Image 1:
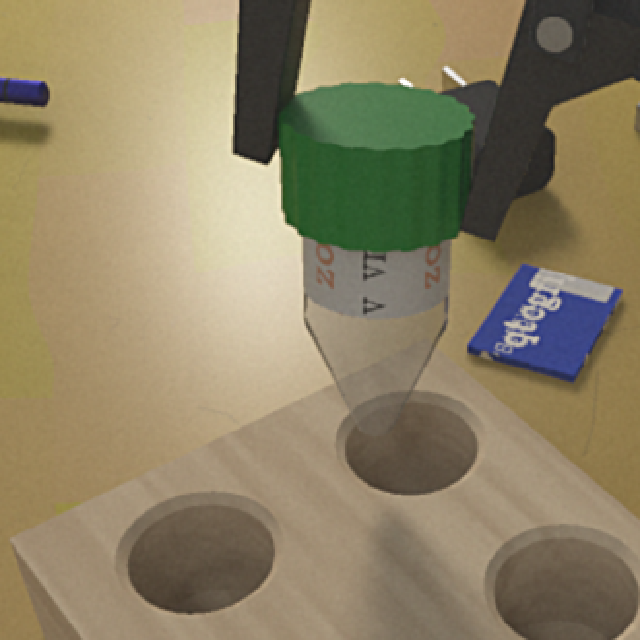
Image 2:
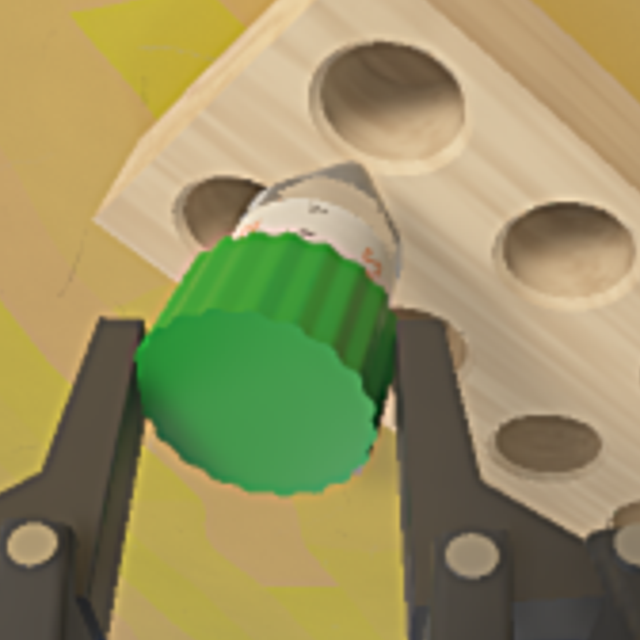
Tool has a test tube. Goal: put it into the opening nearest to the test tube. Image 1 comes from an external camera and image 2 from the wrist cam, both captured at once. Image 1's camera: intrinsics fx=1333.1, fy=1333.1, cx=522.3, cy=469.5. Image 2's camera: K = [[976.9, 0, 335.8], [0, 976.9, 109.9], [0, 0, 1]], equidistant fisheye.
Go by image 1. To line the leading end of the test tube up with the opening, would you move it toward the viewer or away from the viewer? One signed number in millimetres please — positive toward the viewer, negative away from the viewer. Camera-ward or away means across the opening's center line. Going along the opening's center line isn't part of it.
-5.3
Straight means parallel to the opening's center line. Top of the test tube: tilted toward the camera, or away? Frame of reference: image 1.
Away
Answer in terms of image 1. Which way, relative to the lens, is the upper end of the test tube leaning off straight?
Away from the lens
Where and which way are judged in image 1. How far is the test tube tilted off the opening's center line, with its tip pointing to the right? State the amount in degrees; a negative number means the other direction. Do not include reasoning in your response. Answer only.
-3
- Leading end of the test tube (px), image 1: [375, 426]
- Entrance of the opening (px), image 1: [411, 440]
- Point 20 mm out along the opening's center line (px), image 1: [408, 350]
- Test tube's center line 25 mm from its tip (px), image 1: [376, 287]
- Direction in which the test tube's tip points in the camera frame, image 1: [-0.07, 0.83, 0.56]
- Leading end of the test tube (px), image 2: [352, 176]
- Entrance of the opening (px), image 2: [390, 110]
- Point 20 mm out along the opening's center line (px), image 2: [363, 197]
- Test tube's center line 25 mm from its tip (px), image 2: [311, 270]
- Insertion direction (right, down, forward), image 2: [0.22, -0.59, 0.77]
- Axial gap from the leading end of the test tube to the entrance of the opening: 8.6 mm
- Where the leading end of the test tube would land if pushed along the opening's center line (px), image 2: [363, 141]
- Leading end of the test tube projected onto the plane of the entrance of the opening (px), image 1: [377, 464]
